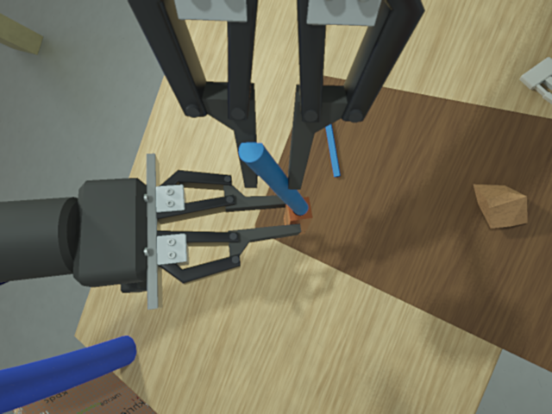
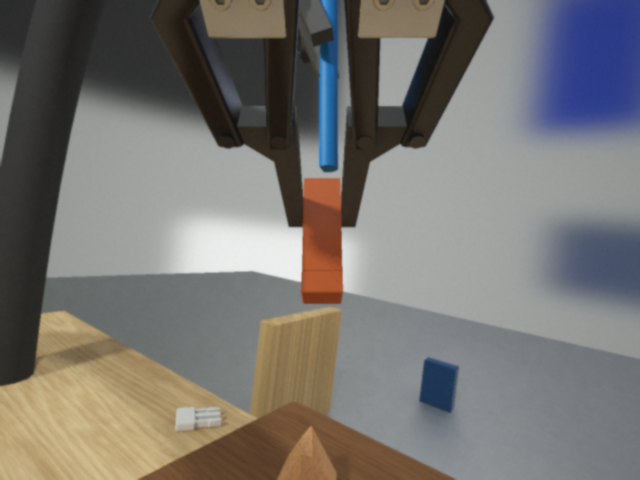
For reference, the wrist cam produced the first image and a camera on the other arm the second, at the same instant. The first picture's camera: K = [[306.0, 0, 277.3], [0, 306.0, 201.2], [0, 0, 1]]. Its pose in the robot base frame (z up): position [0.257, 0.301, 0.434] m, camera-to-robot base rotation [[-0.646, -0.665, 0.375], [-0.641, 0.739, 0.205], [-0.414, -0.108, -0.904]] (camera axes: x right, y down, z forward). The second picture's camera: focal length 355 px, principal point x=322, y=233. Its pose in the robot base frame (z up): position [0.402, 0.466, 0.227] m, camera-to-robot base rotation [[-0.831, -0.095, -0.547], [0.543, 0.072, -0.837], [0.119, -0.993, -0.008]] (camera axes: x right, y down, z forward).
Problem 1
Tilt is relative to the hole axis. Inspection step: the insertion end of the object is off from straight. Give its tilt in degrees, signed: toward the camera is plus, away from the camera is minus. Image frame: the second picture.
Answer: -18°
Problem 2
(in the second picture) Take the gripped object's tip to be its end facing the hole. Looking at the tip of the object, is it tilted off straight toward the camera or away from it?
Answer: Away
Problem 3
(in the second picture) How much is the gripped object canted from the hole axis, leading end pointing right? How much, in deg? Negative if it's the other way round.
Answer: 0
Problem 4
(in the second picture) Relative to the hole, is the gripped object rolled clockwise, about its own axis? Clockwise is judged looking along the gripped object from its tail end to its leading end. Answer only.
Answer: yes
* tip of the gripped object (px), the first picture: x=300, y=207
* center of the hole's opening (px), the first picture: x=299, y=208
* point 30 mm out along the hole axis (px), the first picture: x=304, y=193
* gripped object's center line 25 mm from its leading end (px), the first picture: x=291, y=196
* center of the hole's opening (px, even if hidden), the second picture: x=322, y=188
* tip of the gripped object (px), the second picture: x=327, y=168
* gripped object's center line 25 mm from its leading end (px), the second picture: x=327, y=115
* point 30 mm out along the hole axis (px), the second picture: x=322, y=134
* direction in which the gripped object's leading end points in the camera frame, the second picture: [-0.01, 0.99, -0.16]
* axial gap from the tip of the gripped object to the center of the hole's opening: 9.7 mm
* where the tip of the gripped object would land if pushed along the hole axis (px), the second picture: x=327, y=187
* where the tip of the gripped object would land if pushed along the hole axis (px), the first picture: x=299, y=212
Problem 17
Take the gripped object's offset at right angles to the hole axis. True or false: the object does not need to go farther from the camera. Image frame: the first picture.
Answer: False
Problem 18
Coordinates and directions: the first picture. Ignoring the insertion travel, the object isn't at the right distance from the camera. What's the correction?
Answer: Move it farther from the camera.
